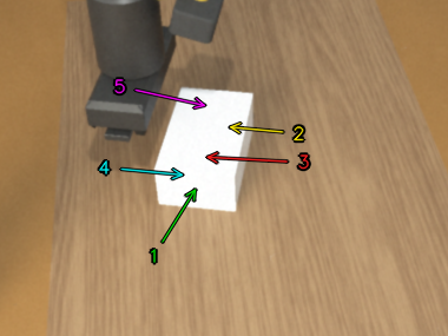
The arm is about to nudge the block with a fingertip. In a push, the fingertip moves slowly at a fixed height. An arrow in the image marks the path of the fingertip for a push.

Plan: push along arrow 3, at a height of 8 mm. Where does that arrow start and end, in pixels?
From (287, 161) to (207, 157)

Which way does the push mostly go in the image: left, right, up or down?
left

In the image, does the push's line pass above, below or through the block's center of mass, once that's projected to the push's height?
Through it

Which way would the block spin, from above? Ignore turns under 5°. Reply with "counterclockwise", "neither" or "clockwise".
neither
